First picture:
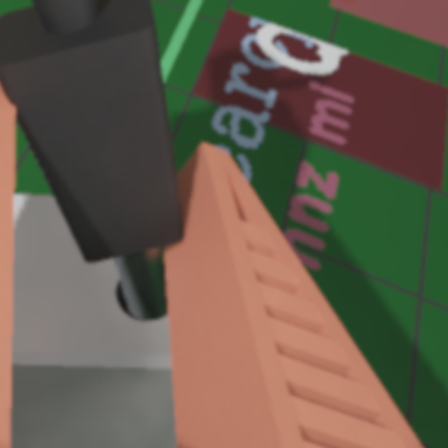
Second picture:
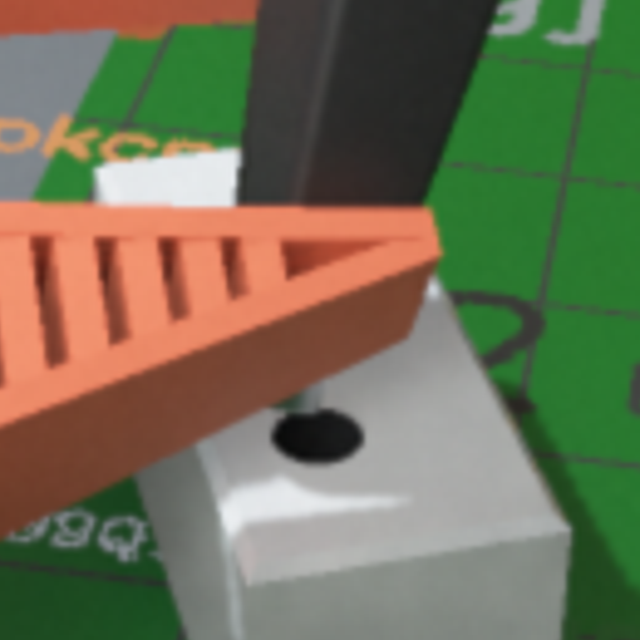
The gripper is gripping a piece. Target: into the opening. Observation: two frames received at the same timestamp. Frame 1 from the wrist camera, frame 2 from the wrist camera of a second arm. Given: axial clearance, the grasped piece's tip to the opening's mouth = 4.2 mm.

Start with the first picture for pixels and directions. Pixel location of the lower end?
x=153, y=301
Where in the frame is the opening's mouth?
x=141, y=295
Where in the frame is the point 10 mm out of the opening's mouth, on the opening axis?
x=153, y=246
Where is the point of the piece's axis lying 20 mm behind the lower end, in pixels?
x=112, y=158
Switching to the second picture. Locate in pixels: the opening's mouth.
x=317, y=436
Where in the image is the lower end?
x=275, y=400
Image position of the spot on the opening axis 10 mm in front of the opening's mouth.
x=321, y=323
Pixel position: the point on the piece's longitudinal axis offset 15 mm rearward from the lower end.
x=325, y=196
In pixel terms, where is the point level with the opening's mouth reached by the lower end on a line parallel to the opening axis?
x=274, y=447
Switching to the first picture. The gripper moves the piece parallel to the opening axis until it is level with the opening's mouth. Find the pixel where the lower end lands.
x=148, y=321
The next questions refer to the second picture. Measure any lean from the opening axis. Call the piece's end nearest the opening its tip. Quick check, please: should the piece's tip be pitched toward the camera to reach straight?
No
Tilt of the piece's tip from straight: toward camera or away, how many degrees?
Toward, 25°
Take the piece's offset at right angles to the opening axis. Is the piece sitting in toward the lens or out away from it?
in
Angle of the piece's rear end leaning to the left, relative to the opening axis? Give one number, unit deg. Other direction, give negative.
-12
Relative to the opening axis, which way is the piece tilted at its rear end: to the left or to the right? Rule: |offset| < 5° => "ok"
right
